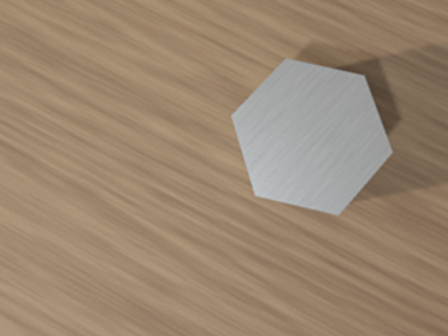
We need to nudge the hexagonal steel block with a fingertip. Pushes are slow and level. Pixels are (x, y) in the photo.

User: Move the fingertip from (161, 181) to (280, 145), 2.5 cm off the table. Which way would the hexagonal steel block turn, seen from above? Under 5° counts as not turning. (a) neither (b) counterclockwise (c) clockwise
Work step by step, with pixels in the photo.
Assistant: In the photo, it goes mostly right.
The center of mass is at (305, 138).
The push's line passes through the center of mass.
Pushing right, through the center of mass, slides it with almost no turn.
Answer: a
